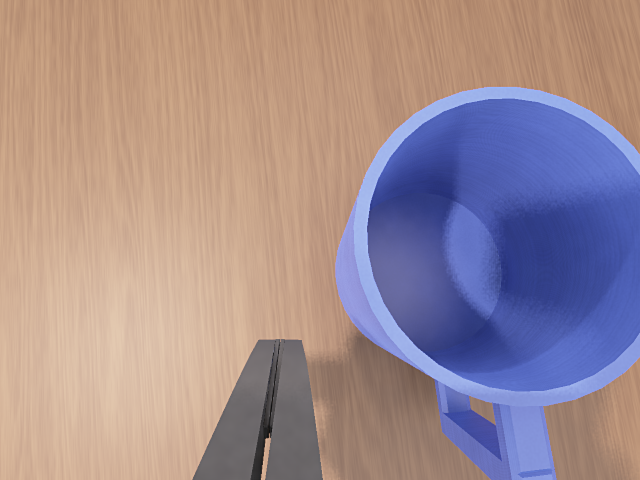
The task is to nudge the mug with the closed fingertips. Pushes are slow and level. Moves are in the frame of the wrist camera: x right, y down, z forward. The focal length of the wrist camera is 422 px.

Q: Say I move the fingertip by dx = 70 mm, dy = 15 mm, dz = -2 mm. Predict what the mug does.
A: It slides, and turns counterclockwise by about 15° (seen from above).

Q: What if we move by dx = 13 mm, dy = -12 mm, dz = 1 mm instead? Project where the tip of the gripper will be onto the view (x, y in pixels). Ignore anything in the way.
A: [324, 302]
